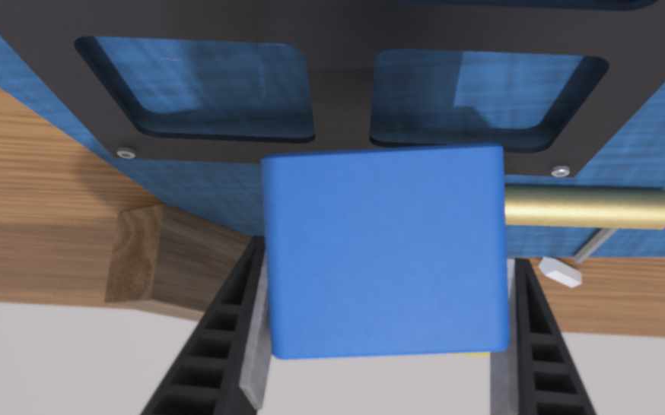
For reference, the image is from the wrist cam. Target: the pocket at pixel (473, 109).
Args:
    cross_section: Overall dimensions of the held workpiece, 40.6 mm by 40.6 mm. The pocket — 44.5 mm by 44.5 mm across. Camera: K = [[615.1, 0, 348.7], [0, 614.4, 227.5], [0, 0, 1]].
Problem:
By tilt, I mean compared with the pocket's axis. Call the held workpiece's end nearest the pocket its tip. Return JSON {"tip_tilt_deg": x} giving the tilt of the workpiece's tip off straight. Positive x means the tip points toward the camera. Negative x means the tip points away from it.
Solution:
{"tip_tilt_deg": 20}

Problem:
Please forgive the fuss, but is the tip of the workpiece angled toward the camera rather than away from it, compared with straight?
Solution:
Yes

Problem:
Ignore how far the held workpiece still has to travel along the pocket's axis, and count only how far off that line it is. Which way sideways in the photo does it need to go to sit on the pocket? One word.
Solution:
right

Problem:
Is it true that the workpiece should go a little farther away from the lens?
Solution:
Yes

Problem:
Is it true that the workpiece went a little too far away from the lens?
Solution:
No

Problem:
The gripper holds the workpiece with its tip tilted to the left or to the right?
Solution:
The tip is tilted to the left.
